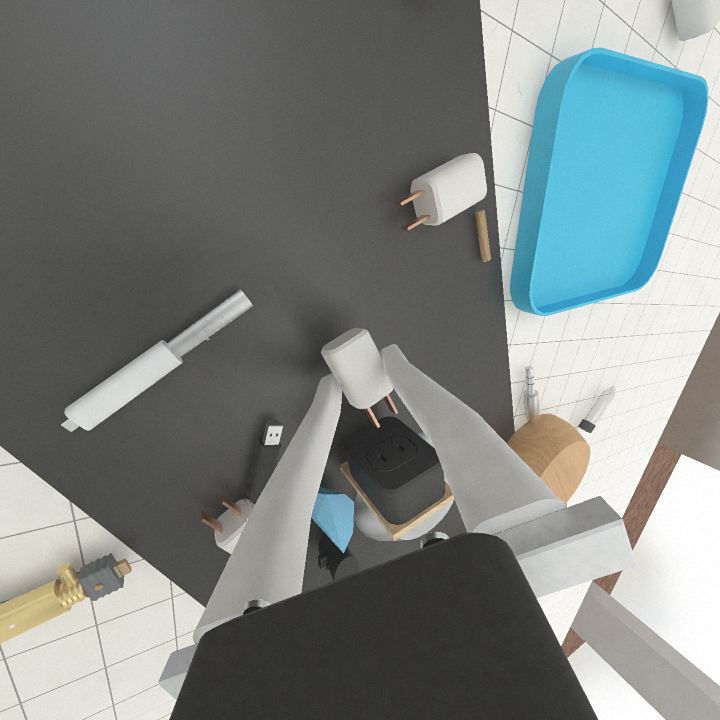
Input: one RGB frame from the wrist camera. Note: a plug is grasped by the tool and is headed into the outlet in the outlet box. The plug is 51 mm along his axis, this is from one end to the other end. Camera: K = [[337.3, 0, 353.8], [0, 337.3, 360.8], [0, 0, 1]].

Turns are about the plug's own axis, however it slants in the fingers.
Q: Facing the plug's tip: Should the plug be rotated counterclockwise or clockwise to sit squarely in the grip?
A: counterclockwise

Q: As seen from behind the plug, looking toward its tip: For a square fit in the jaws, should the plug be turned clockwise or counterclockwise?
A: clockwise

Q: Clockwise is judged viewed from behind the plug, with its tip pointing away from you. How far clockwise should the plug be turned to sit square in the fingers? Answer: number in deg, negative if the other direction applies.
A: 26

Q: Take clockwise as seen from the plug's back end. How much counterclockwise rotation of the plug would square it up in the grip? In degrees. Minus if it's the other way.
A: -26
